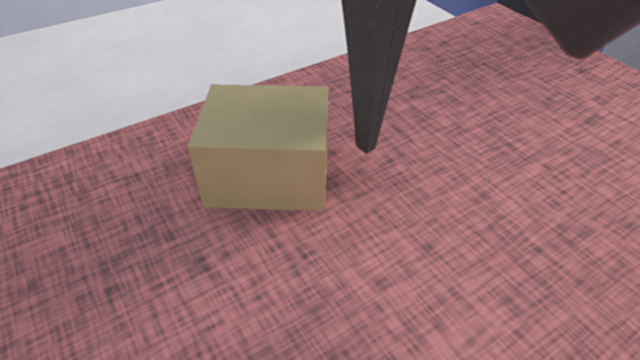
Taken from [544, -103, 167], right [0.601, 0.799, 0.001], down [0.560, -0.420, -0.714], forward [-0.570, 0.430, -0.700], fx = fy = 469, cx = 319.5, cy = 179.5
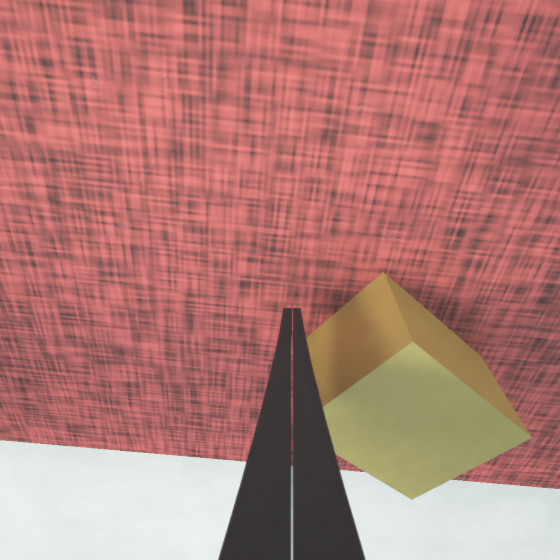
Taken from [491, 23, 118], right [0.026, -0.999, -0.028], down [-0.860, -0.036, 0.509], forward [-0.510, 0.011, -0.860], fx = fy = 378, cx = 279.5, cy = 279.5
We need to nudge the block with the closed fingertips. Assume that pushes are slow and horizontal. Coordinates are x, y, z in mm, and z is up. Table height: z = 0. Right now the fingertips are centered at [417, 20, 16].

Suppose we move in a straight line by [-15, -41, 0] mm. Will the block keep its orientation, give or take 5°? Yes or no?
No
